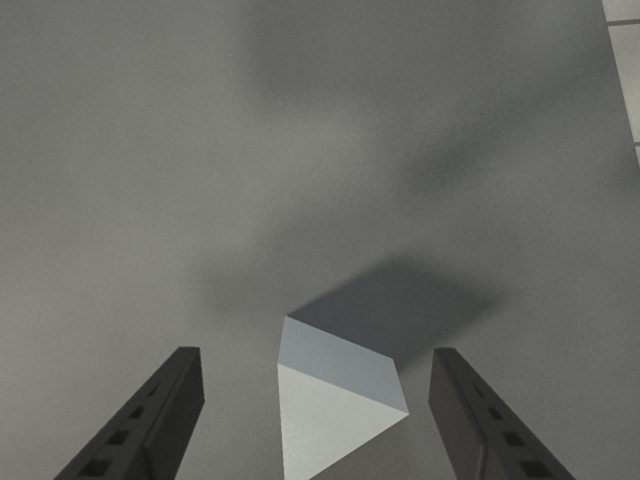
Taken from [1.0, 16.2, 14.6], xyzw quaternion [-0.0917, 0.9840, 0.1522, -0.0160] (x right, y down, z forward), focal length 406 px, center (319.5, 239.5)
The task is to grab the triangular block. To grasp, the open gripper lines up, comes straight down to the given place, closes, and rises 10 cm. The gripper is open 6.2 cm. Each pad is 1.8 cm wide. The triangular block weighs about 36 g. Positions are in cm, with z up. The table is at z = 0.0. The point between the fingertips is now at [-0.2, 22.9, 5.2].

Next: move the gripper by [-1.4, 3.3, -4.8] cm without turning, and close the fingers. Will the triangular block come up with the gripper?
Yes.

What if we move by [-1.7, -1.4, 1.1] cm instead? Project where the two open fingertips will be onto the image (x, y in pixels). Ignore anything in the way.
[267, 364] and [525, 365]
